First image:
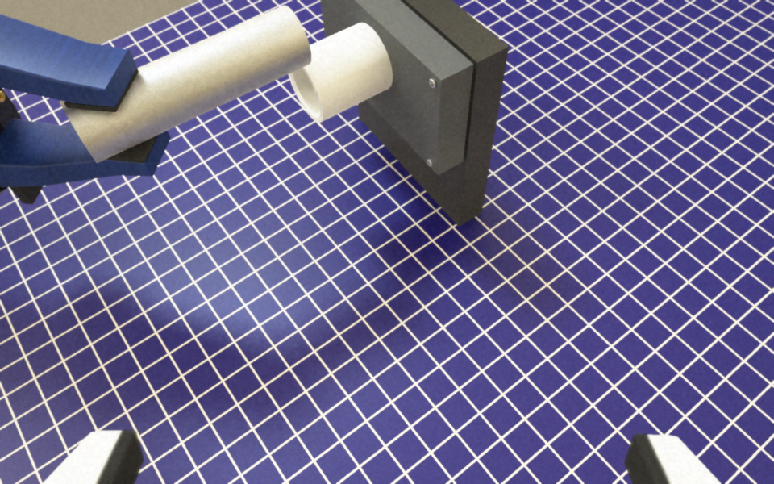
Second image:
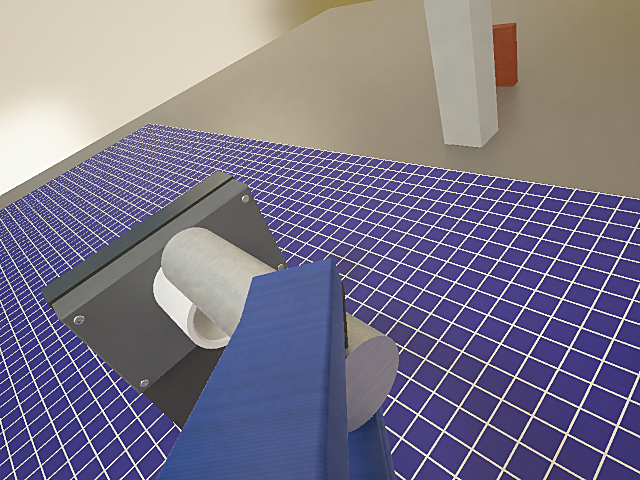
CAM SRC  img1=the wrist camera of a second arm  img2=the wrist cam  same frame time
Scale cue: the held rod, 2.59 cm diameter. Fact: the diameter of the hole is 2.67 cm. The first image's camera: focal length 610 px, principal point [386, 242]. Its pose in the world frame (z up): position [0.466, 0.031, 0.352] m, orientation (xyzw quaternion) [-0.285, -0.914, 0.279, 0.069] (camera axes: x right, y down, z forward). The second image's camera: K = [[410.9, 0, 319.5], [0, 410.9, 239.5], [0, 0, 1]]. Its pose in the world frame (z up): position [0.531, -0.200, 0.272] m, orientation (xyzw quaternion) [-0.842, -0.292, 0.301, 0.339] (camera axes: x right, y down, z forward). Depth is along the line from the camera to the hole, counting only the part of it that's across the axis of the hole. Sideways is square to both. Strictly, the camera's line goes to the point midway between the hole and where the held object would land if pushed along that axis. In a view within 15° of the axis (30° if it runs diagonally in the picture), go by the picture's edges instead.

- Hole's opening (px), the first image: [304, 89]
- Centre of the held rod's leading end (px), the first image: [296, 35]
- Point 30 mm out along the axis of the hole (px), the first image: [248, 116]
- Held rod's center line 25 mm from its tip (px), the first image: [244, 58]
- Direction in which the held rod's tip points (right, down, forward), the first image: [0.83, -0.48, 0.28]
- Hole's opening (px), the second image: [223, 314]
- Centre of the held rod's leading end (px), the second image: [193, 258]
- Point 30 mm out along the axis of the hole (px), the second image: [259, 345]
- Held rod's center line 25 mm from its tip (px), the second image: [222, 279]
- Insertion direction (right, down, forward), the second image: [-0.65, -0.29, 0.71]
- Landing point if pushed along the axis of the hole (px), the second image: [192, 257]
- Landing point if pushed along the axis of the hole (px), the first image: [296, 35]
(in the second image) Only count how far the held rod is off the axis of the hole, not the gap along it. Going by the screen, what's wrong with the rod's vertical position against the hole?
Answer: It's high
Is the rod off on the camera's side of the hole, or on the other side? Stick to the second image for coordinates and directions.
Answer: the camera's side
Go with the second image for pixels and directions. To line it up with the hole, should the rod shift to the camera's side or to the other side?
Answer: the other side
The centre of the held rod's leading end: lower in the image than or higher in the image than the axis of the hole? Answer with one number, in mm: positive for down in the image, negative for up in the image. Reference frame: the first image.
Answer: -22.5
